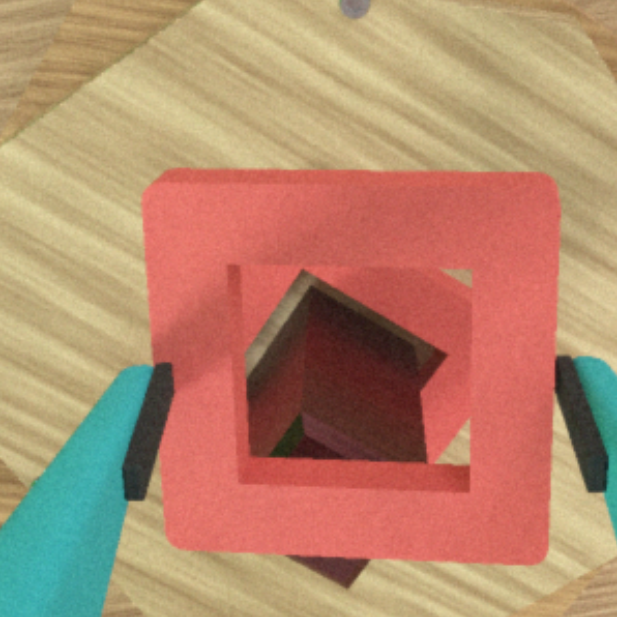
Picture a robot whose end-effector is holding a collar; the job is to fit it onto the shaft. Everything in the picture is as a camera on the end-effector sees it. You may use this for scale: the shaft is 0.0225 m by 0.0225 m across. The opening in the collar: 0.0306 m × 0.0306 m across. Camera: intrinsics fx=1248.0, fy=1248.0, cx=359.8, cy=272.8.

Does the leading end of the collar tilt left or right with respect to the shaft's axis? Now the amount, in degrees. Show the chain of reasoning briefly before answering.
Leading end at [357, 357]
10 mm back along its center line: [348, 387]
If it were straight, that would be at [357, 392]
The difference has a component of 9.3 px left
At about 7.94 px/mm, that's 9.3 / 7.94 = 1.2 mm
Its rear end leans asin(1.2 / 10) = 7° that way, so its leading end points right
Answer: right, 7°
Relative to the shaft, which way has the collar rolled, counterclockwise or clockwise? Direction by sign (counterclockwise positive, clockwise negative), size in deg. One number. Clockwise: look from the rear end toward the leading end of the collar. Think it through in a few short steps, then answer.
Across its leading end, its midline runs from [169, 352] to [552, 362]
Matched to the shaft, that would run from [194, 251] to [515, 460]
So it's rolled about 34° counterclockwise
Answer: 34
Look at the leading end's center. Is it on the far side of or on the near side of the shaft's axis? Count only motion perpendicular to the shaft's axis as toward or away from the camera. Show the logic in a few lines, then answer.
Leading end at [357, 357], shaft at [324, 510]
Gap along the axis ≈ 6.9 mm
Pushed straight on, it lands at [357, 335]
Its miss has a component of 175.2 px to the near side
Scale that way ≈ 6.15 px/mm
Offset = 175.2 / 6.15 = 28.5 mm
Answer: near side
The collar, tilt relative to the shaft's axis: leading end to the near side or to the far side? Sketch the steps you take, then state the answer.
Leading end at [357, 357]
10 mm back along its center line: [348, 387]
If it were straight, that would be at [357, 392]
The difference has a component of 4.5 px to the near side
At about 7.07 px/mm, that's 4.5 / 7.07 = 0.6 mm
Its rear end leans asin(0.6 / 10) = 3° that way, so its leading end points to the far side
Answer: far side
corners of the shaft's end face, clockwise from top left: [304, 434], [412, 494], [344, 582], [238, 526]
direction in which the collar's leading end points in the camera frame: [0.11, -0.31, 0.94]
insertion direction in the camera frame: [-0.01, -0.38, 0.93]
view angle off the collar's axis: 23°
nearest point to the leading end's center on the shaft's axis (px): [324, 537]
